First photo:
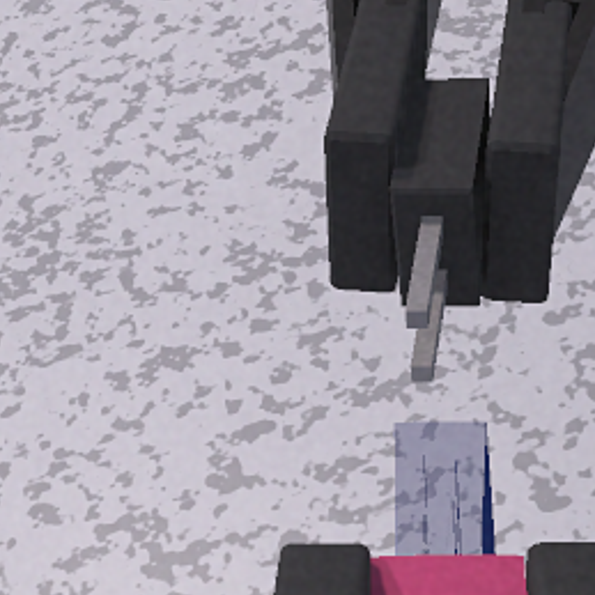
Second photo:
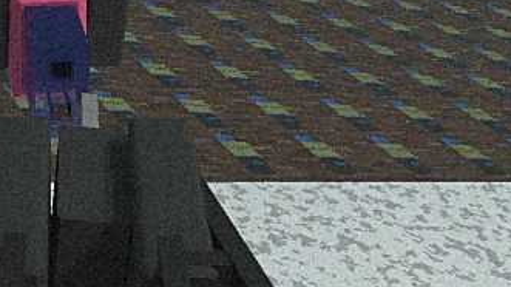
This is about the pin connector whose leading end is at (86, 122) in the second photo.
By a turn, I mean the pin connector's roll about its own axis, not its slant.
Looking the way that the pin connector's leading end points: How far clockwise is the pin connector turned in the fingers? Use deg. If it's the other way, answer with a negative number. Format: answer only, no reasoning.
4.4
